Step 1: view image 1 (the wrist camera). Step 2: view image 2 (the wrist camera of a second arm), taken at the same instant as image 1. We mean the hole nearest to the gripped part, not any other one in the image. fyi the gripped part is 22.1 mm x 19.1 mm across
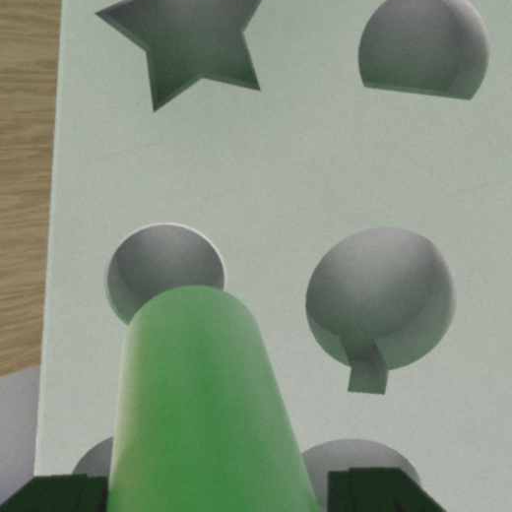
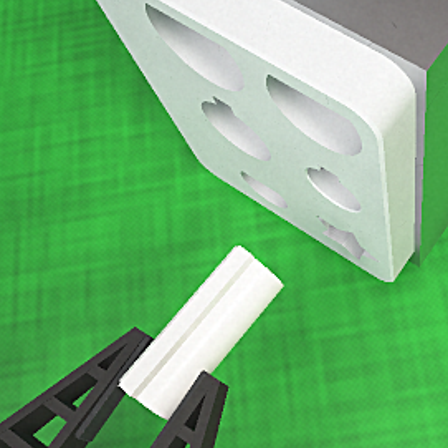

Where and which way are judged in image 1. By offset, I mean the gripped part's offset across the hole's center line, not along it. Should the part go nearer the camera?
No
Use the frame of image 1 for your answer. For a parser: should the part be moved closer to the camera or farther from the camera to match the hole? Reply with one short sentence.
It should be moved farther from the camera.
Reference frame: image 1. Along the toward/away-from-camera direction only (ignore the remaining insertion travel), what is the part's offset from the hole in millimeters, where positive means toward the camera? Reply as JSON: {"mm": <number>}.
{"mm": 2.1}
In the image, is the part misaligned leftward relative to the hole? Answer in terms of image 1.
No
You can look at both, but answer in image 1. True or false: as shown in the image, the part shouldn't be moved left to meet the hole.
False
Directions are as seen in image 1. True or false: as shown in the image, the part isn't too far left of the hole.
True
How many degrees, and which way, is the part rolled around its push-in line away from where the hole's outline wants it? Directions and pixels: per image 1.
8° counterclockwise.
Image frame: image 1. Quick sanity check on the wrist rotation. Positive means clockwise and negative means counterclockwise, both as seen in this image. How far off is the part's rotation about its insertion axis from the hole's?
-8°
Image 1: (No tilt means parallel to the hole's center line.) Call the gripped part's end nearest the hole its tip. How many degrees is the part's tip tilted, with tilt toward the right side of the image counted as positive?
-4°
